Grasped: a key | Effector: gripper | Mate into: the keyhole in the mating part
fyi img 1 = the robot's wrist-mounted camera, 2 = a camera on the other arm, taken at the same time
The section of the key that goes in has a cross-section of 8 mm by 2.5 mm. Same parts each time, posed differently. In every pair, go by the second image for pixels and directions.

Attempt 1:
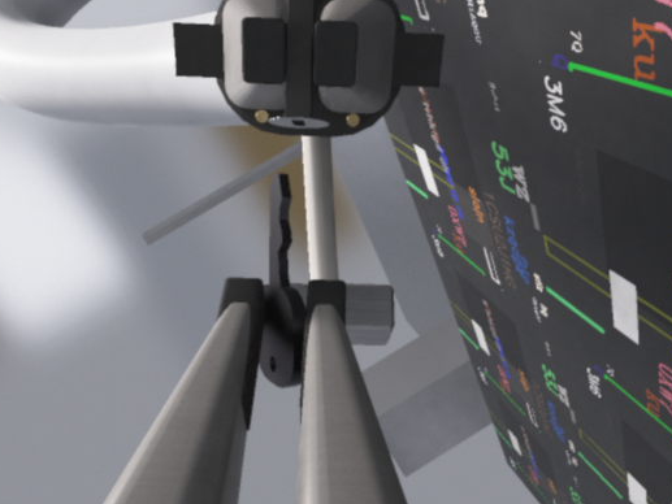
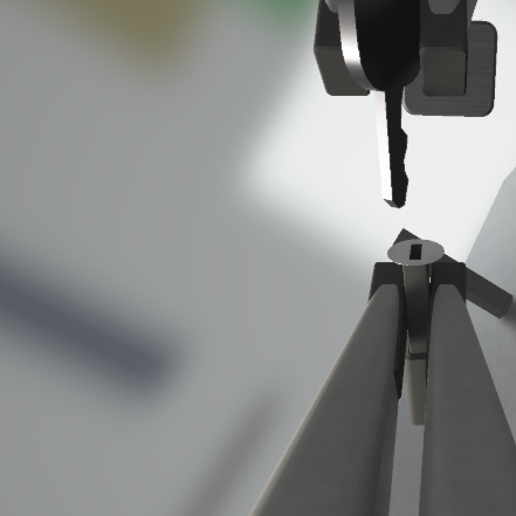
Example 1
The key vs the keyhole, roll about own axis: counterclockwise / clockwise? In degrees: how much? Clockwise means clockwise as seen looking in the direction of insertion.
Clockwise, 28°

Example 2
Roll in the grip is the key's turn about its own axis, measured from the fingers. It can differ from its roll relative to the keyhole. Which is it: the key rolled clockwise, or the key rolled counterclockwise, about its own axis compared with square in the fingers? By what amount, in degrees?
Clockwise, 28°

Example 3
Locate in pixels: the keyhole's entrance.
[415, 251]

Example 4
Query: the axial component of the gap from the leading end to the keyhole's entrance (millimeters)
11.6 mm

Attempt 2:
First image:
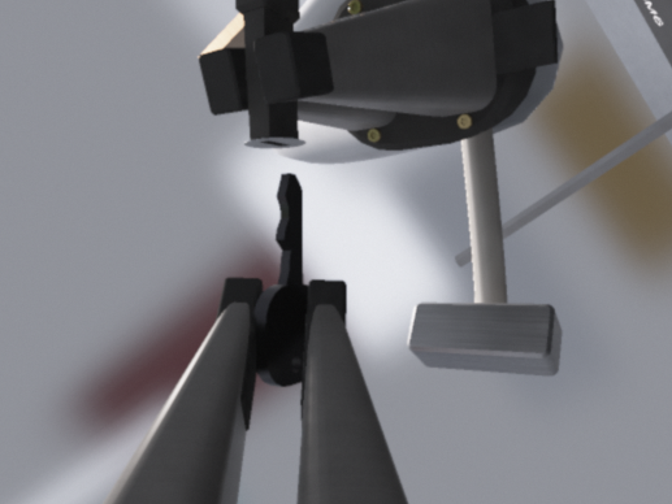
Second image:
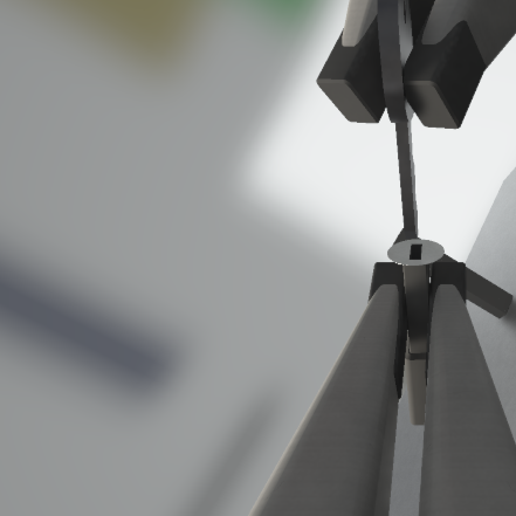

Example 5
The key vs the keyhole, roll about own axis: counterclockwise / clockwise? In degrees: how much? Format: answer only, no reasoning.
Clockwise, 2°

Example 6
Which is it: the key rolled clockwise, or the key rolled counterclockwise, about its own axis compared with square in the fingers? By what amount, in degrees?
Counterclockwise, 30°

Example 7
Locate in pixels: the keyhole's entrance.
[415, 251]

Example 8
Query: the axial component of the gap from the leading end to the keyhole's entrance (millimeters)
6.3 mm

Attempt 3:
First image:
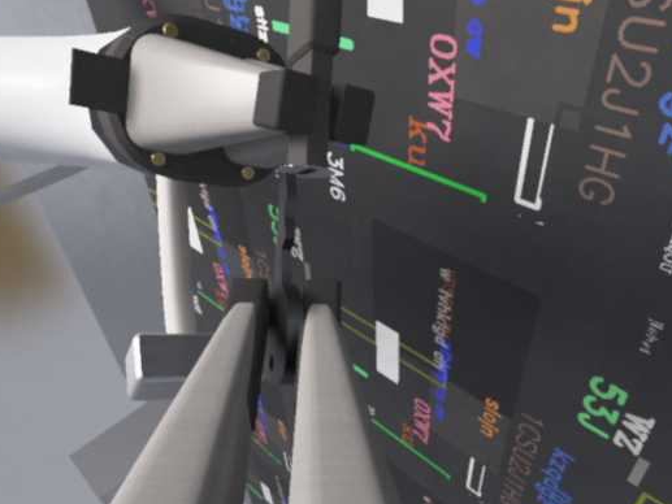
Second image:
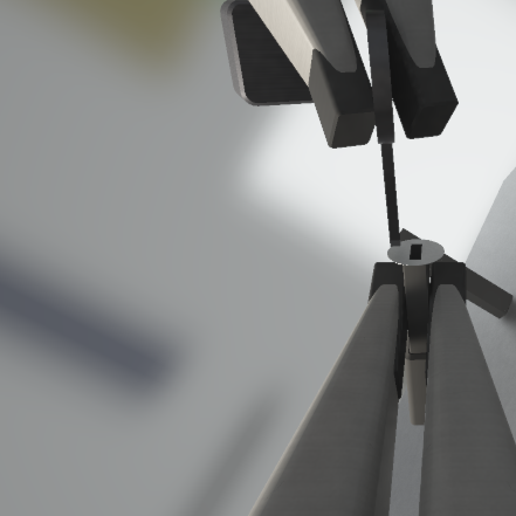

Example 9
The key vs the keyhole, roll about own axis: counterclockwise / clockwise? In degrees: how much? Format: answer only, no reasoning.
Counterclockwise, 7°

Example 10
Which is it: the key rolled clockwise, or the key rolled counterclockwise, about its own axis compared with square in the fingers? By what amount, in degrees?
Clockwise, 21°

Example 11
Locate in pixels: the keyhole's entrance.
[415, 251]

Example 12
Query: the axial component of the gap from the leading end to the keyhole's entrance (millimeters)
1.5 mm

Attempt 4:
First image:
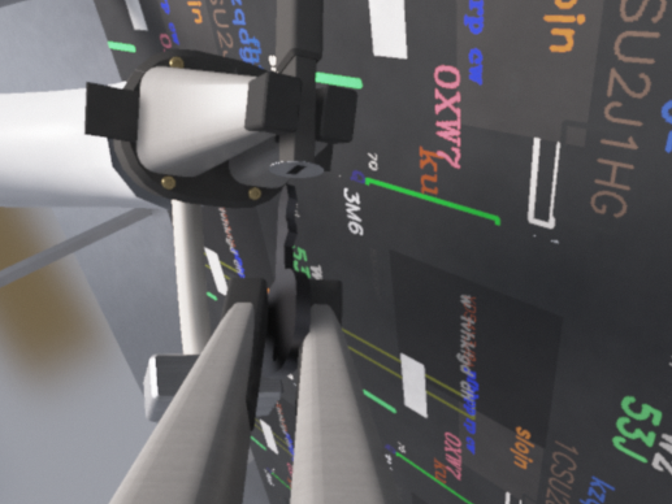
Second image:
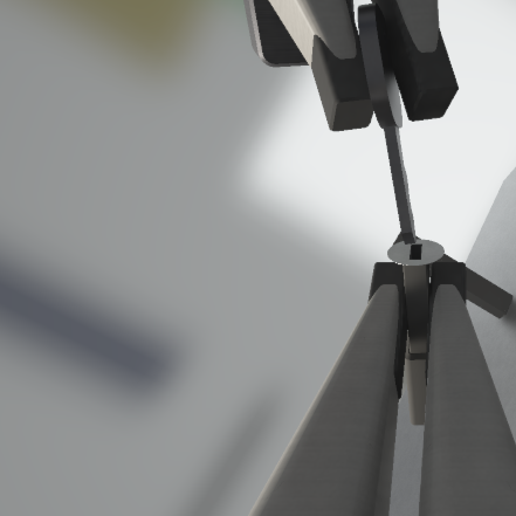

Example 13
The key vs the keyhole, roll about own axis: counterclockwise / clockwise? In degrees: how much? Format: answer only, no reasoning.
0°

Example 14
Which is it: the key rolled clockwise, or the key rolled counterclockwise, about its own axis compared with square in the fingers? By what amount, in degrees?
Clockwise, 25°

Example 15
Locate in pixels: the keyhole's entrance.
[415, 251]

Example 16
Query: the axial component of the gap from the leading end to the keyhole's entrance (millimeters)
3.9 mm

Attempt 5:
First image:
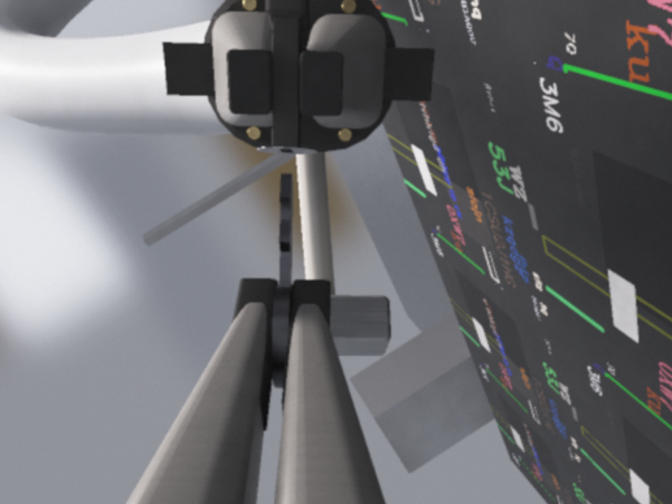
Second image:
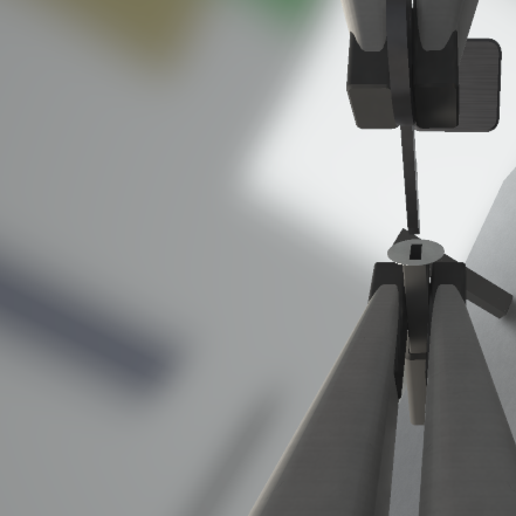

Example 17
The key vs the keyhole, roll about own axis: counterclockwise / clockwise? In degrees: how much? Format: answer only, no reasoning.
0°

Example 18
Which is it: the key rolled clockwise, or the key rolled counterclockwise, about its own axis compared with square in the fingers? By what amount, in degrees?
0°

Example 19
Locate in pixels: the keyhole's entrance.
[415, 251]

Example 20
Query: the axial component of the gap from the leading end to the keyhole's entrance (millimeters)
5.2 mm

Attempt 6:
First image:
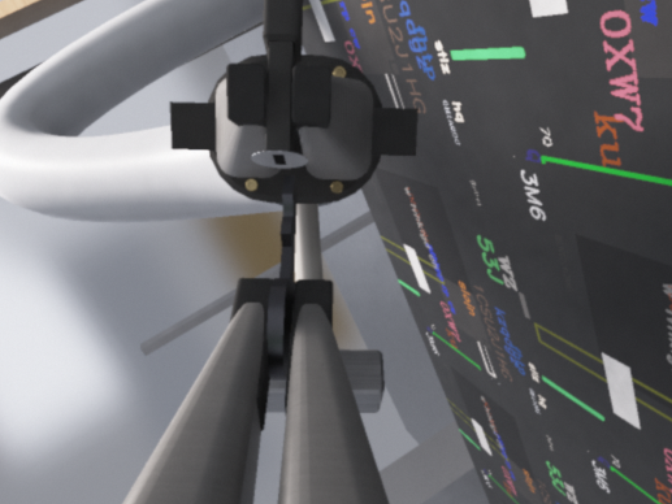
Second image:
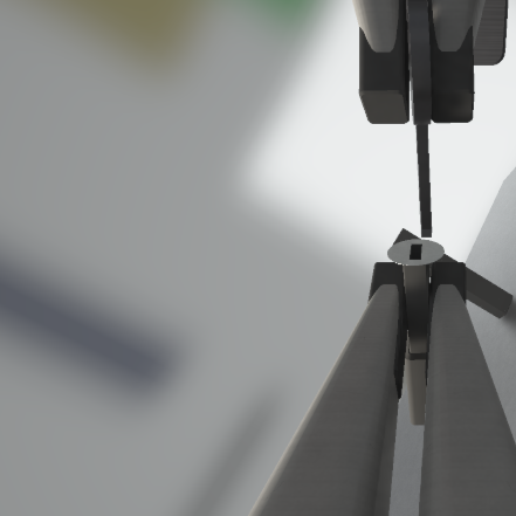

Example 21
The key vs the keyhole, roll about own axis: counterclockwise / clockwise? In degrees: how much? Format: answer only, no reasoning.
Counterclockwise, 5°

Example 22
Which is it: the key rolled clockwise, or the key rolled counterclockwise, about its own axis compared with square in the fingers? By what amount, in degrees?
Counterclockwise, 5°

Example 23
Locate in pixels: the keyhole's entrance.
[415, 251]

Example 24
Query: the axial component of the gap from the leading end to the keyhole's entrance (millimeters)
4.3 mm
